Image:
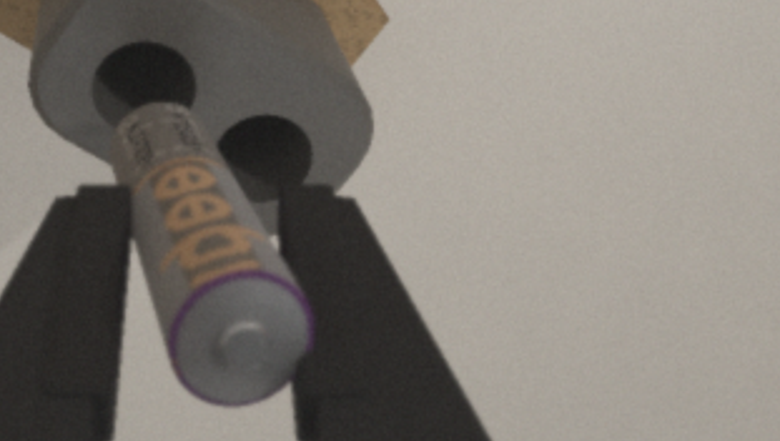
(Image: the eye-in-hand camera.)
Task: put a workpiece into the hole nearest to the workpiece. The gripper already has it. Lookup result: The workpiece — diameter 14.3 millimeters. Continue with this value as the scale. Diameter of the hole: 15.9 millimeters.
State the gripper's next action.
Tilt the workpiece's back end 7° to the left and 9° further from the camera, pivoting on its tip. Move the workpiece 1.5 mm to the left and 4.3 mm nearer to the camera. Then slide it straight in.
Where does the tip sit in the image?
(159, 149)
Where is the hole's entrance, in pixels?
(144, 89)
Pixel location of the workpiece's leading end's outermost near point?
(154, 101)
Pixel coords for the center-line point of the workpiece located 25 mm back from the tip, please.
(192, 226)
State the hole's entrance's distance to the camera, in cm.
15.4 cm
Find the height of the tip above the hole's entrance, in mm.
10.4
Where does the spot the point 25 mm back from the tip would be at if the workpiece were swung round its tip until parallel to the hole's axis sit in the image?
(169, 257)
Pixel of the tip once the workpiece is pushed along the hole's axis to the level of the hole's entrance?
(155, 113)
